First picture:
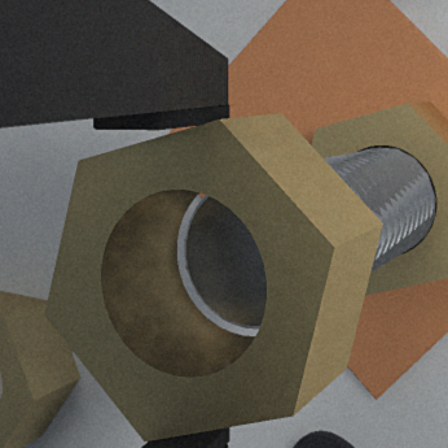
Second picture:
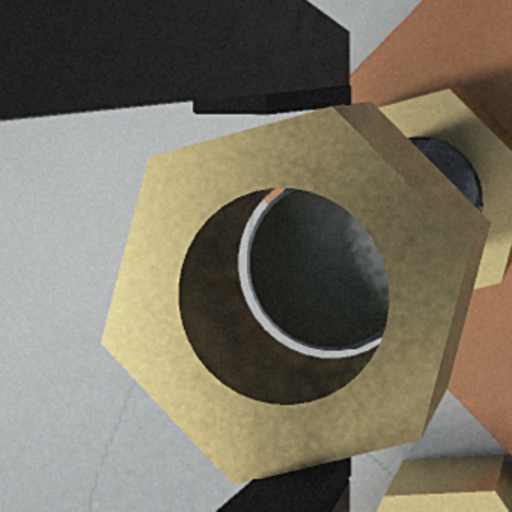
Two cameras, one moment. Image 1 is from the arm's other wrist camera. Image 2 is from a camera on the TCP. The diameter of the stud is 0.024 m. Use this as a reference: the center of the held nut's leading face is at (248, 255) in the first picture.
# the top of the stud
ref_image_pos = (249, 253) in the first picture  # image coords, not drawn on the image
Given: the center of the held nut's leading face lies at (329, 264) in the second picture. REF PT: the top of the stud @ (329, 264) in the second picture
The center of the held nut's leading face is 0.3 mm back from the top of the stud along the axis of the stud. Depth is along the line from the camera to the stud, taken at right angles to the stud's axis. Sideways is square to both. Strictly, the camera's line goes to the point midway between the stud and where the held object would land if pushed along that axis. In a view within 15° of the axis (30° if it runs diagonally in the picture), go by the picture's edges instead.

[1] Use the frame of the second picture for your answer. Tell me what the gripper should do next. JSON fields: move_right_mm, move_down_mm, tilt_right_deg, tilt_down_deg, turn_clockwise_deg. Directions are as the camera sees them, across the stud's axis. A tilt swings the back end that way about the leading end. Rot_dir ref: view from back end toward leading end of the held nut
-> {"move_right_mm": 0.0, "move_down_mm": 0.1, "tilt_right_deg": 0, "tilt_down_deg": 0, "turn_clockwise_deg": 0}
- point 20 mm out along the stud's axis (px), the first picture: (184, 279)
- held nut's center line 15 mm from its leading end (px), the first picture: (201, 274)
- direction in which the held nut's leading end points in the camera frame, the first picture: [0.33, -0.01, 0.95]
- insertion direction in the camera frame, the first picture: [0.32, 0.00, 0.95]
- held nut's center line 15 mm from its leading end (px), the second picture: (296, 286)
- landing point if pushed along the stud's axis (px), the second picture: (329, 263)
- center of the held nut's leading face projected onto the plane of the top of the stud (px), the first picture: (249, 254)
